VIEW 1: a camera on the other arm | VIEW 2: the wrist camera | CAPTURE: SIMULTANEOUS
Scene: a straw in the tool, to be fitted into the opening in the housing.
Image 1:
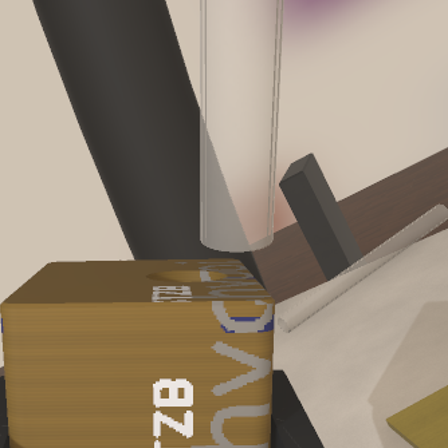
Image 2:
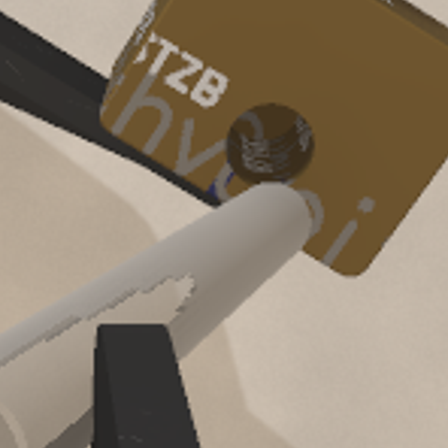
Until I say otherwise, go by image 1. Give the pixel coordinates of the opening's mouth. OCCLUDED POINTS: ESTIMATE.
[186, 275]
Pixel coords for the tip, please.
[236, 239]
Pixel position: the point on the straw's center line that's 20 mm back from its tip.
[239, 100]
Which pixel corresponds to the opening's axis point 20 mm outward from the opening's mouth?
[186, 133]
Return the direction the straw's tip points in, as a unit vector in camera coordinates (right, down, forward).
[0.05, 0.86, 0.51]
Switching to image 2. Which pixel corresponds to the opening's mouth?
[269, 146]
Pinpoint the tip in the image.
[271, 222]
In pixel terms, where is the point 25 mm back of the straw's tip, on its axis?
[238, 246]
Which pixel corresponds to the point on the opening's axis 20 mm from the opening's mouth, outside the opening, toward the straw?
[275, 183]
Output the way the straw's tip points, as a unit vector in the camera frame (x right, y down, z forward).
[0.32, -0.18, 0.93]
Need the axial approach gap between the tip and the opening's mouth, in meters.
0.0047
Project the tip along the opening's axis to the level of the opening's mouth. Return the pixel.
[269, 213]
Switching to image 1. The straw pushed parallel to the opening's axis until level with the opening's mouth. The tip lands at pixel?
[235, 270]
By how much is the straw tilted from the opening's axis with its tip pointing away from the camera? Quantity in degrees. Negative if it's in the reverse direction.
14
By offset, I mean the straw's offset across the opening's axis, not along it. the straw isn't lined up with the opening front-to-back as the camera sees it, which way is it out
back, away from the camera
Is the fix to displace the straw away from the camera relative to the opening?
No
